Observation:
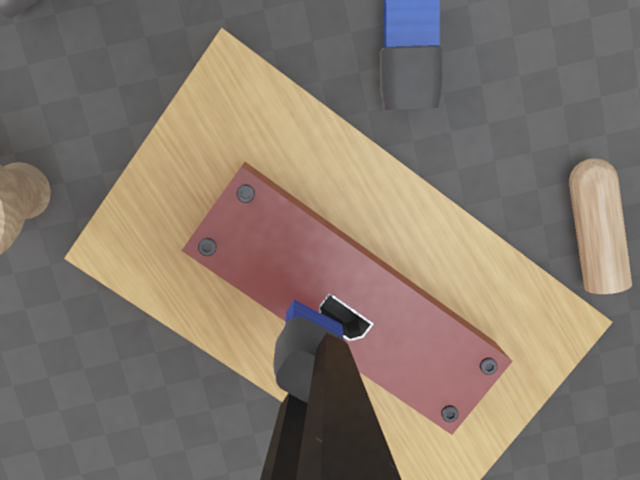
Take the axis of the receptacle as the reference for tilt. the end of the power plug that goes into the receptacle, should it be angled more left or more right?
left

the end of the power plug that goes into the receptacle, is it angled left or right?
right

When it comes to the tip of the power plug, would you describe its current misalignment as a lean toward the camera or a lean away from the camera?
Toward

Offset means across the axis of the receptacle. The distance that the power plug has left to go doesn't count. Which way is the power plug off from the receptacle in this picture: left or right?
left

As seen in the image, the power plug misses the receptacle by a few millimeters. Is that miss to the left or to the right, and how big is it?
To the left, 9.1 mm

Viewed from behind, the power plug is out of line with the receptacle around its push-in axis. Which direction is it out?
Counterclockwise

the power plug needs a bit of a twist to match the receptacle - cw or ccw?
cw

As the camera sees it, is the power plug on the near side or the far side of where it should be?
the near side
